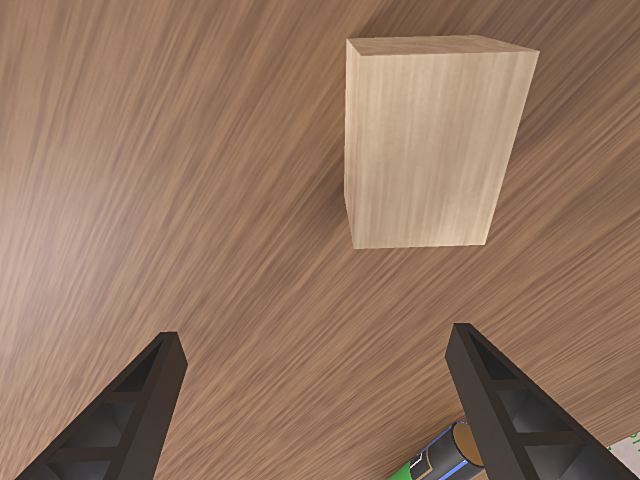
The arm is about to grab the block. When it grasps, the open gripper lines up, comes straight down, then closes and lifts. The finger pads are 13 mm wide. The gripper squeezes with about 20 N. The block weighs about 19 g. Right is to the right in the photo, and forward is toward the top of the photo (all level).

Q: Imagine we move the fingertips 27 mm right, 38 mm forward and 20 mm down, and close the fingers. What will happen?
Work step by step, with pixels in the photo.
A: Open fingertips: [283, 180] and [560, 174]
Their height above the table: 11 mm
Way in: clear.
The fingers overlap it by 17 mm from their tips.
Width at the pads: 30 mm
Once gripped, the pads press on it head-on.
Weight: about 19 g
Center of mass: [415, 141], 10 mm horizontally from the middle of where it's gripped
The pads can hold that.
Answer: It's held firmly, and lifts cleanly.

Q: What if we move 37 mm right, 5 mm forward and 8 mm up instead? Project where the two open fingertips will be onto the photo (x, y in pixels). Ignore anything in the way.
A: [323, 359] and [614, 350]

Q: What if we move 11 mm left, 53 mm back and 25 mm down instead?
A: [202, 385] and [376, 379]

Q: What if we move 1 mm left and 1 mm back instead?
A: [177, 351] and [442, 343]

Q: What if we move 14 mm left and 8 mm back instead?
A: [137, 368] and [393, 360]
